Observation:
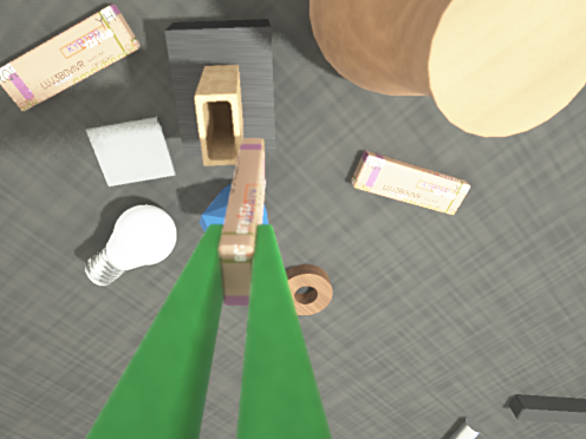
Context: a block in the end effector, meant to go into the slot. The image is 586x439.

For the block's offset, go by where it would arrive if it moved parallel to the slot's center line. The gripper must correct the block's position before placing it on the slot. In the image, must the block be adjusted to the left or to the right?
To the left
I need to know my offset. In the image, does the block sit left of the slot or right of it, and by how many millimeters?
Right of it, 11.7 mm
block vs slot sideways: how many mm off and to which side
11.7 mm, right
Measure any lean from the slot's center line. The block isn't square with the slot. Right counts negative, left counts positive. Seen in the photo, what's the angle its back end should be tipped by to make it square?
-4.3°
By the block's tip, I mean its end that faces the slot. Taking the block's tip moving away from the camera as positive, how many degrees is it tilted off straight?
-3.6°
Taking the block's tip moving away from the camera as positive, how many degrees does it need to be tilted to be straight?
3.6°
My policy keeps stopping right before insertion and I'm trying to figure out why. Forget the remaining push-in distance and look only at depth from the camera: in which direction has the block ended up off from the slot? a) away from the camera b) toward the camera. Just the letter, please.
a
